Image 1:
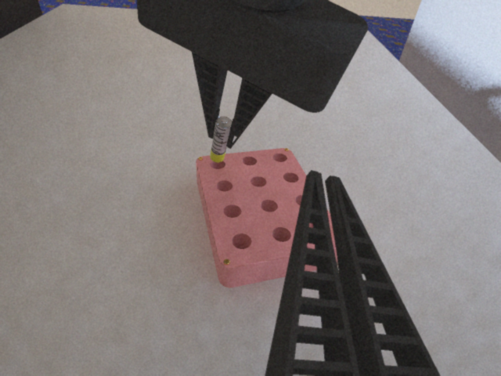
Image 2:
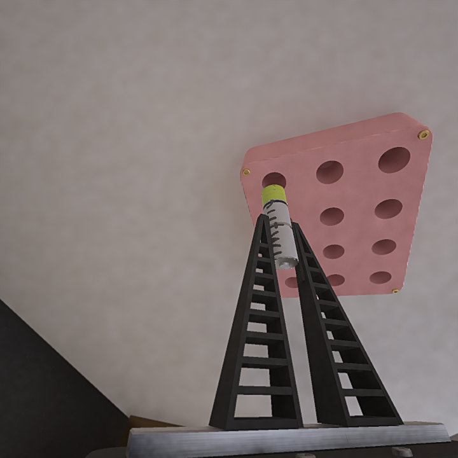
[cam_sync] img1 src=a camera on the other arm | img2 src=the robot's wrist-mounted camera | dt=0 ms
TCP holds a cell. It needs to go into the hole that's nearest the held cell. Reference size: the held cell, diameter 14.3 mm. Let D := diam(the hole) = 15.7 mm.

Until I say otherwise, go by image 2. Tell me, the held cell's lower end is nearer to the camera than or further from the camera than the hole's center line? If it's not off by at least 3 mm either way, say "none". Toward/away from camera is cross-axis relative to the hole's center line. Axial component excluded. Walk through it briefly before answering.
Image 2: leading end at [272, 192], hole at [274, 183]
Image 1: leading end at [217, 156], hole at [217, 164]
Let g be the gap along the axis, d the offset away from image 2's camera, and s the offset to the right in image 2
s ≈ -0.7 mm
In image 2 it looks 5.8 mm out along the axis: 0.47 g + 0.88 d = 5.8
In image 1 it looks 7.4 mm out along the axis: 0.79 g - 0.61 d = 7.4
Solving: g = 10.2 mm, d = 1.1 mm
Final answer: none

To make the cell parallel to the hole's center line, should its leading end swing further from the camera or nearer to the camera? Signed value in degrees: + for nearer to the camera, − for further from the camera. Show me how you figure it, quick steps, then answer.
If it were straight, the cell would be seen about 30° from end-on
It's seen about 46° from end-on
Its rear end leans 46 - 30 = 16° further from the camera, so its leading end points nearer to the camera
Final answer: -16

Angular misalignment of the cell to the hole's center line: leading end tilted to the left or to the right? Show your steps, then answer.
Leading end at [272, 192]
50 mm back along its center line: [284, 263]
If it were straight, that would be at [271, 246]
The difference has a component of 13.6 px to the right
At about 2.11 px/mm, that's 13.6 / 2.11 = 6.4 mm
Its rear end leans asin(6.4 / 50) = 7° that way, so its leading end points to the left
Final answer: left
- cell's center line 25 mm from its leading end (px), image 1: [220, 140]
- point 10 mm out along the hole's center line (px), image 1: [217, 156]
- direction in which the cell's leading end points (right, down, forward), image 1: [-0.21, 0.53, 0.82]
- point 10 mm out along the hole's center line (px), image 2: [273, 190]
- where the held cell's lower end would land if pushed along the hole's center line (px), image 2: [272, 184]
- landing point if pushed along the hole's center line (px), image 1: [217, 165]

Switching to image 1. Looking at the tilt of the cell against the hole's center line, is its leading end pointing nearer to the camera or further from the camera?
further
